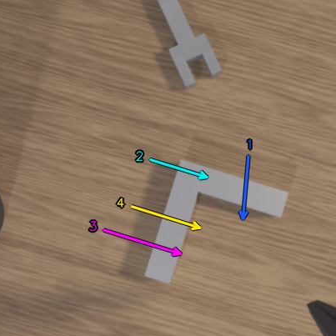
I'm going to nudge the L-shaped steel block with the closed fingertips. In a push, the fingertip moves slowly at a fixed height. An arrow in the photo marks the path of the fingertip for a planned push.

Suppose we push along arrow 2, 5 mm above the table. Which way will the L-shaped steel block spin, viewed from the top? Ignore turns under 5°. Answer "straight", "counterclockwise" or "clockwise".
clockwise
